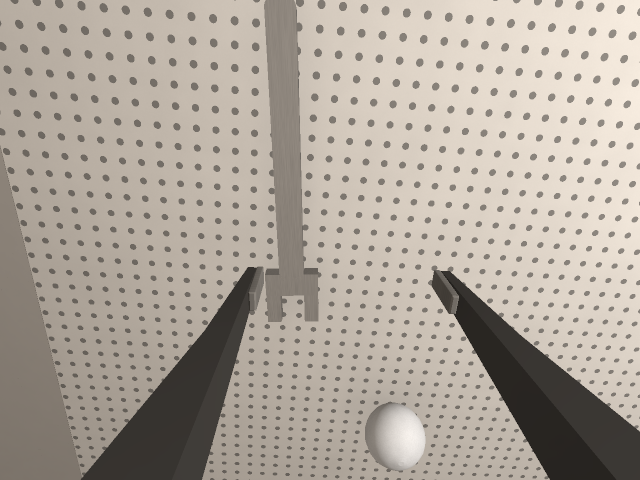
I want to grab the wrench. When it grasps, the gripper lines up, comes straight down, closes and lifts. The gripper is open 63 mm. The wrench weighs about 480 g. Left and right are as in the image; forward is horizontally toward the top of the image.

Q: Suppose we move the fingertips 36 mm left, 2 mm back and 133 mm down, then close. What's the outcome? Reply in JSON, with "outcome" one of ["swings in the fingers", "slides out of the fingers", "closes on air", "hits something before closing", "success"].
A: {"outcome": "closes on air"}

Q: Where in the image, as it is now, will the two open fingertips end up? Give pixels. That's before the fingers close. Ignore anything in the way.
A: [239, 191] and [326, 193]

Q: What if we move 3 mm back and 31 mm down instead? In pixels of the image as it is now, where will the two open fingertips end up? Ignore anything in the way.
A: [273, 248] and [410, 251]

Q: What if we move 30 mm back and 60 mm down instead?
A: [281, 272] and [393, 274]

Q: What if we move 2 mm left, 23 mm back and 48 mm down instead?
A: [275, 271] and [395, 273]

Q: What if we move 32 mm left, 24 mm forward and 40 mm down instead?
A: [201, 187] and [340, 190]

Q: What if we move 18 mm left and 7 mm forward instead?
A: [213, 257] and [386, 261]

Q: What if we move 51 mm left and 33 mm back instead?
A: [142, 348] and [298, 351]

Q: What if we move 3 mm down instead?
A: [265, 270] and [429, 274]

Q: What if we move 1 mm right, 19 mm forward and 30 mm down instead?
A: [273, 203] and [419, 206]
